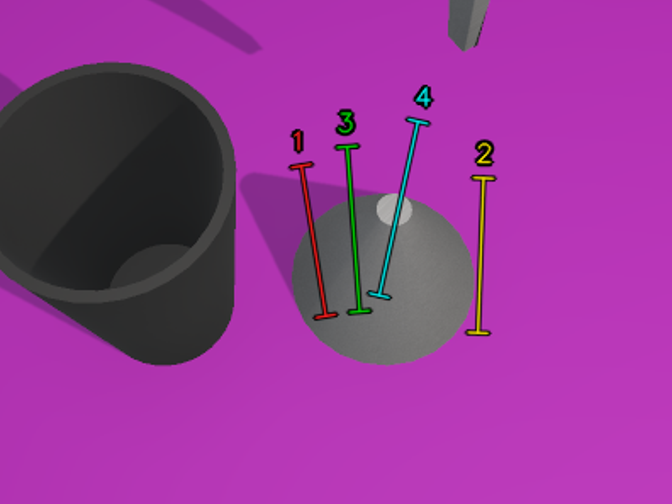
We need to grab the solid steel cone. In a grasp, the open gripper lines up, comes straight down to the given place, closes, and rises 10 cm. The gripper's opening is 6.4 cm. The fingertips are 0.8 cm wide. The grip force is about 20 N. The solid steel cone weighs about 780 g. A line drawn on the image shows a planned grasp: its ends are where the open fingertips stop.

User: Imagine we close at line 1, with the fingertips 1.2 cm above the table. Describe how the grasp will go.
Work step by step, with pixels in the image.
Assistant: Open fingertips: (301, 165) and (325, 316)
Way in: a finger hits the solid steel cone at (335, 309).
Answer: A finger hits the solid steel cone on the way in.
